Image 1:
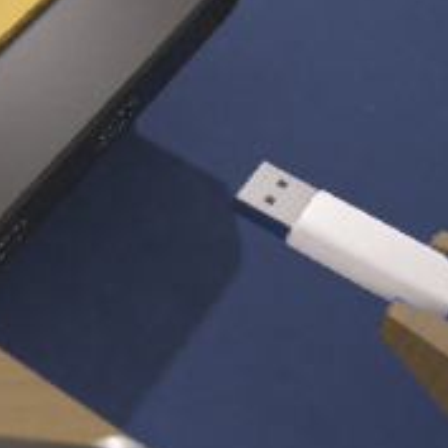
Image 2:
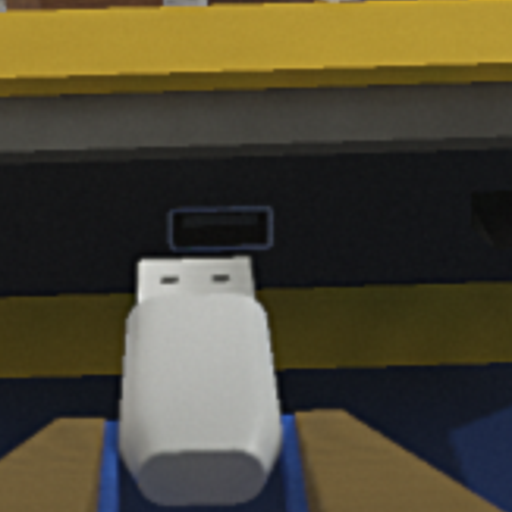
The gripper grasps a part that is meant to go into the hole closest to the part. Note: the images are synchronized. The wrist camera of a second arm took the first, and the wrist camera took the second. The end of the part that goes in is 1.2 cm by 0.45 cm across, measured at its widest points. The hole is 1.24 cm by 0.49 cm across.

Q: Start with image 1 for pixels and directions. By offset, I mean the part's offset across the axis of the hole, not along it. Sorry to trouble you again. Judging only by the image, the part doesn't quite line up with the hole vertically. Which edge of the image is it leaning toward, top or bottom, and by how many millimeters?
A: Top, 1 mm

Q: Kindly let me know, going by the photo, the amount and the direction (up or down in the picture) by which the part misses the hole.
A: Up, 1 mm

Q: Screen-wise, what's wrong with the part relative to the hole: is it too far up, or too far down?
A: It's too far up on the screen.

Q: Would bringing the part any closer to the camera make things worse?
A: Yes

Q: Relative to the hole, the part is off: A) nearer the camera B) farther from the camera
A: A
